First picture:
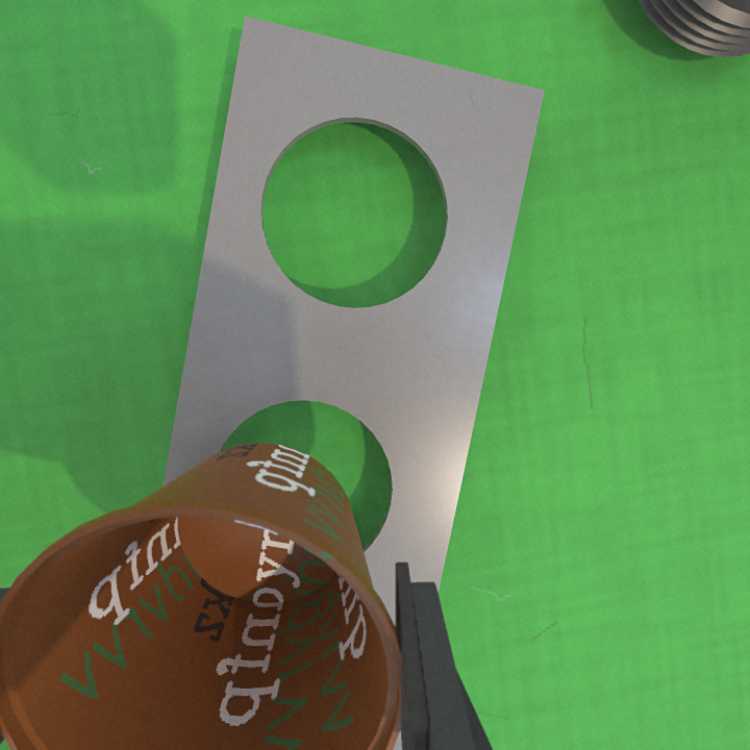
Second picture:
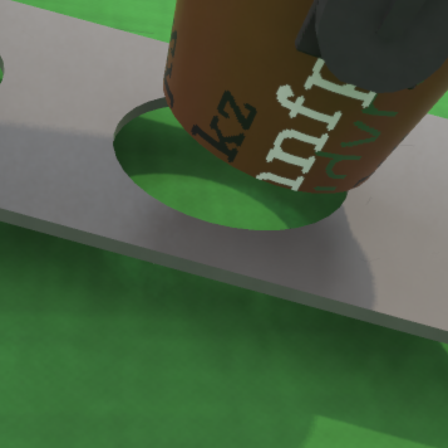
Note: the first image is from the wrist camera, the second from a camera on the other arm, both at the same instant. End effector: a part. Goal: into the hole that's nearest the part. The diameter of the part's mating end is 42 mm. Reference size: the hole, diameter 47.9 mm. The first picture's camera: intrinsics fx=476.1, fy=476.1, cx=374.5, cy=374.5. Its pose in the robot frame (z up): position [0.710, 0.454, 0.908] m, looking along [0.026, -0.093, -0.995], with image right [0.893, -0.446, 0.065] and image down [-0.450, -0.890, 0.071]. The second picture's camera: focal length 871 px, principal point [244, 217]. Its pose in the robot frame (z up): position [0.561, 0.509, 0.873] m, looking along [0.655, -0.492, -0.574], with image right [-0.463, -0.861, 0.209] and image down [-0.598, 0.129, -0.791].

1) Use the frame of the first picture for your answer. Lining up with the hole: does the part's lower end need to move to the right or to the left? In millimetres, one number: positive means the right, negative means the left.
+5.8
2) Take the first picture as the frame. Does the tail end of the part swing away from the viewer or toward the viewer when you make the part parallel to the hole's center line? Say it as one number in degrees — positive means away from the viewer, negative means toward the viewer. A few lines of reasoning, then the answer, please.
Leading end at [264, 526]
30 mm back along its center line: [228, 620]
If it were straight, that would be at [235, 594]
The difference has a component of 28.5 px away from the viewer
At about 5.63 px/mm, that's 28.5 / 5.63 = 5.1 mm
Its tail end leans asin(5.1 / 30) = 10° that way, so its leading end points toward the viewer
=> -10
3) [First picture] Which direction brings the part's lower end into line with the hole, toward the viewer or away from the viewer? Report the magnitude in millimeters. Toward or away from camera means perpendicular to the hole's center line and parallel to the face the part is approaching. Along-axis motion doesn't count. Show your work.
The first picture: leading end at [264, 526], hole at [302, 489]
The second picture: leading end at [272, 116], hole at [233, 155]
Let g be the gap along the axis, d the offset away from the first picture's camera, and s the offset to the right in the first picture
s ≈ -5.8 mm
In the first picture it looks 10.2 mm out along the axis: 0.31 g + 0.95 d + 0.07 s = 10.2
In the second picture it looks 8.6 mm out along the axis: 0.85 g - 0.1 d + 0.51 s = 8.6
Solving: g = 14.4 mm, d = 6.5 mm
=> Toward, 6.5 mm
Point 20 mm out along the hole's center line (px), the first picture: [294, 517]
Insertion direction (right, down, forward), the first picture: [-0.07, -0.07, 1.00]
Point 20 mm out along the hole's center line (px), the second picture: [255, 65]
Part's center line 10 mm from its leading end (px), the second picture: [293, 71]
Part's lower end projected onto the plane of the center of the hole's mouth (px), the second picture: [255, 180]
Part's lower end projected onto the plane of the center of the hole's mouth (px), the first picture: [273, 505]
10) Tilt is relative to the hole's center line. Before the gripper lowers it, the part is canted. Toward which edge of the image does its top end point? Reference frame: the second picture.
Right
